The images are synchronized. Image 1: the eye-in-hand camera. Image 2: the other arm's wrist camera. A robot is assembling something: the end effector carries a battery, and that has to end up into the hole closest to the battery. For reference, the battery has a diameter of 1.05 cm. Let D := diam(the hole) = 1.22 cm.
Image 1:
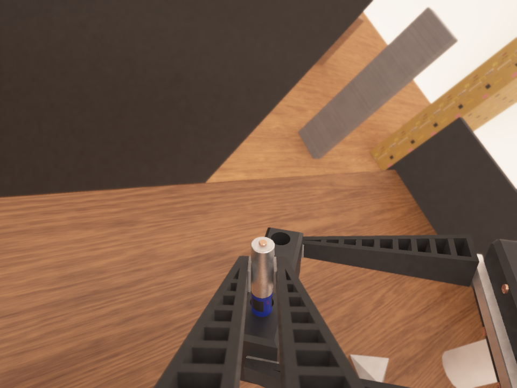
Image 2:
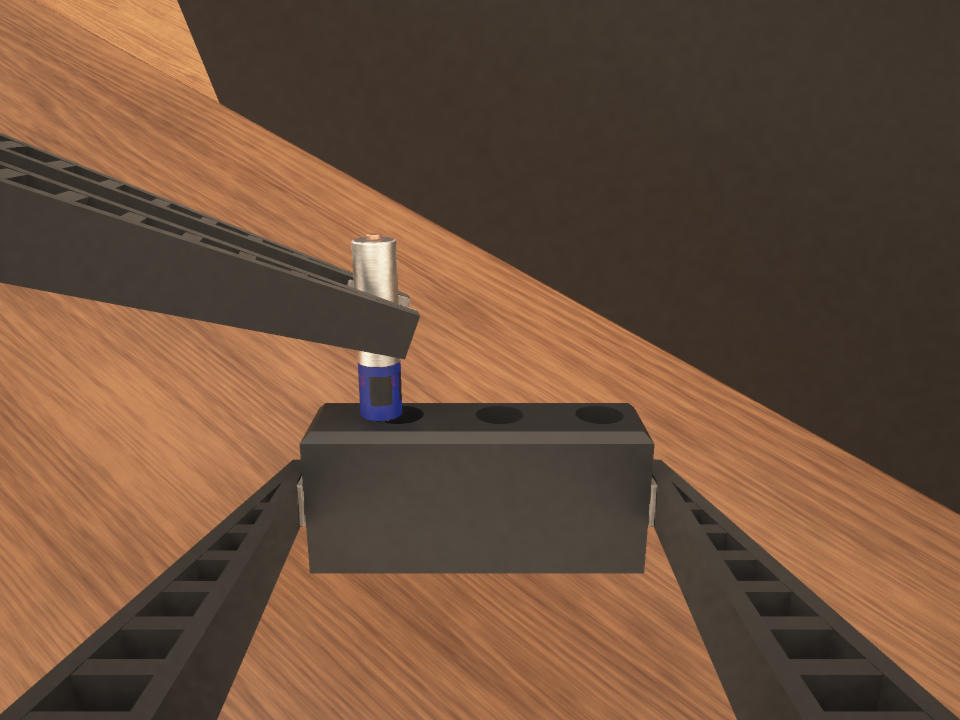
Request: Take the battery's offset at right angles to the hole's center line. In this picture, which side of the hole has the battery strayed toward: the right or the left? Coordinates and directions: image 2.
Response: It has strayed toward the left.
